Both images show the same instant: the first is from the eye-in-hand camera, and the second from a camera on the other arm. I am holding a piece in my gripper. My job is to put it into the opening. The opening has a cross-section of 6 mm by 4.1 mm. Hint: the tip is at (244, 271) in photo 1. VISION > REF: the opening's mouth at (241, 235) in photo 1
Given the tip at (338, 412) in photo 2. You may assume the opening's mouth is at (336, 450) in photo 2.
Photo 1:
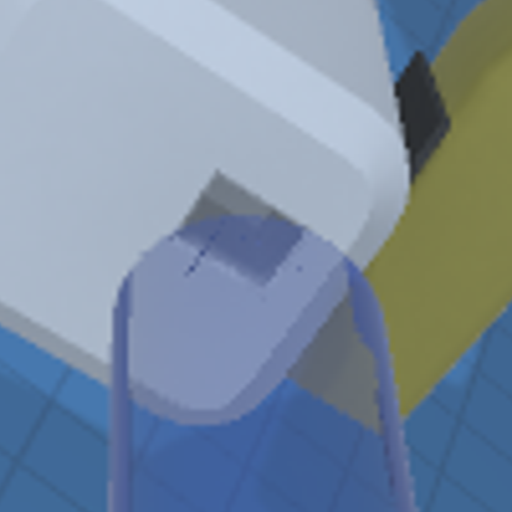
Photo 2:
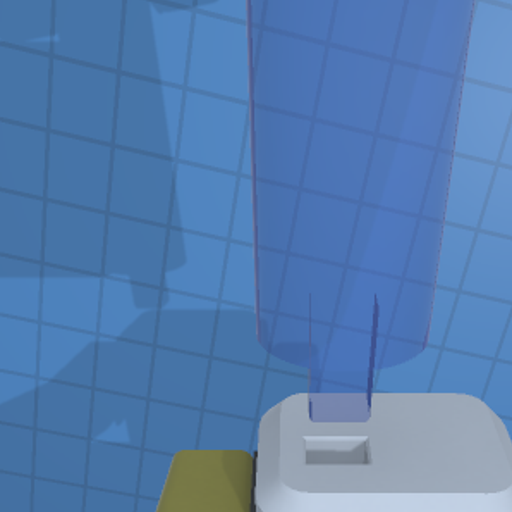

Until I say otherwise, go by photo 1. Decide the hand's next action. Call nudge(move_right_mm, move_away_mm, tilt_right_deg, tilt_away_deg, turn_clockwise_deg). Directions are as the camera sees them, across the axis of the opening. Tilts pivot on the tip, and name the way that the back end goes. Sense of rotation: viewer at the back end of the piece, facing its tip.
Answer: nudge(0.0, 0.0, 0, 0, 0)
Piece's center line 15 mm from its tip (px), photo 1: (255, 411)
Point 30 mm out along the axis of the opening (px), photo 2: (355, 96)
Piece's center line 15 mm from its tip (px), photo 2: (346, 250)
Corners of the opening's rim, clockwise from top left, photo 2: (305, 437), (365, 438), (369, 462), (306, 462)
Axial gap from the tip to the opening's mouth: 4.3 mm
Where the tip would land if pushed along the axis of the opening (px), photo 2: (336, 450)
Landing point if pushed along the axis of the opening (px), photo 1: (241, 235)

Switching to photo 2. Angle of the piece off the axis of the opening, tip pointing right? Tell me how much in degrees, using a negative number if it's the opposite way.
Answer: 0
